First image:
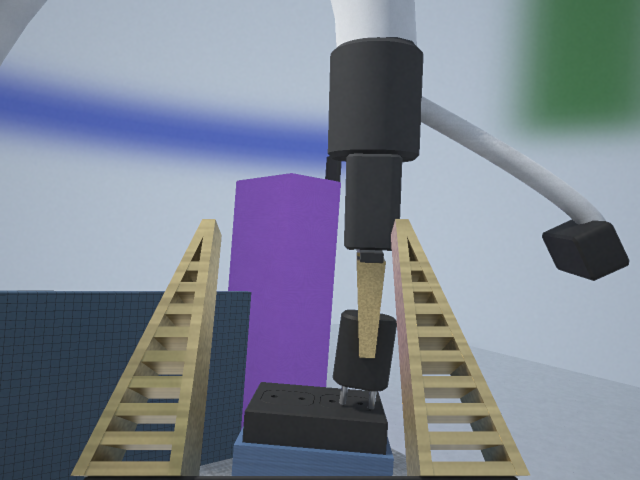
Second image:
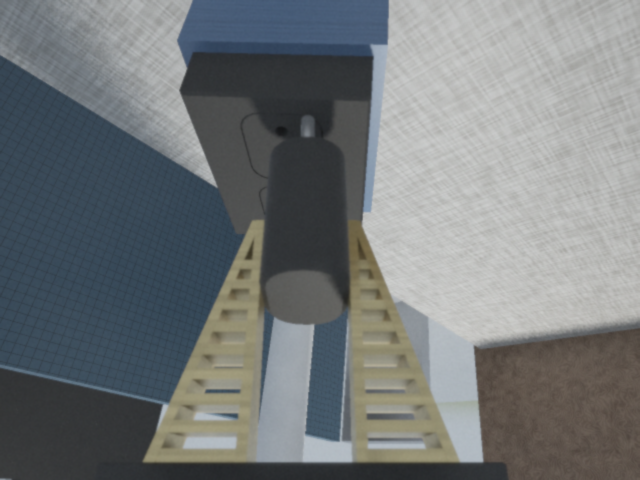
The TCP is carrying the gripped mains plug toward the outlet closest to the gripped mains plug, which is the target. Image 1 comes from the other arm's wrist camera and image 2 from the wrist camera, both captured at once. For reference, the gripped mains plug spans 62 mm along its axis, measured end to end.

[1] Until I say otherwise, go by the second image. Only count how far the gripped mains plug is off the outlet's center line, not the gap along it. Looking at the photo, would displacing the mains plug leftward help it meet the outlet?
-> Yes
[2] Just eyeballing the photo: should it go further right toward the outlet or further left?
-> It should go further left.
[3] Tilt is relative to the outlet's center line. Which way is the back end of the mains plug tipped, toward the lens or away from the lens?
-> Toward the lens
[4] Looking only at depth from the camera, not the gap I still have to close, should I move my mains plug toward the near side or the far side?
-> Toward the far side.
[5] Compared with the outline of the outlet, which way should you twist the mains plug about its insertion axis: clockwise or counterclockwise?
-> Twist it counterclockwise.
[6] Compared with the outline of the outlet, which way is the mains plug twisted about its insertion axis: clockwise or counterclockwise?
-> It's twisted clockwise.
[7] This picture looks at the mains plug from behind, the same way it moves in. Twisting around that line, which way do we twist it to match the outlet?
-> Counterclockwise.
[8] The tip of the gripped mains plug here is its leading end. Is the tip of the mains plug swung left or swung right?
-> It's swung left.
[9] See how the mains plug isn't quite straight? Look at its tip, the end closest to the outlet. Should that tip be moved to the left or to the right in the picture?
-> Right
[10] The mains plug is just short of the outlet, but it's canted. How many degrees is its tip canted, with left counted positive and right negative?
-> +4.6°
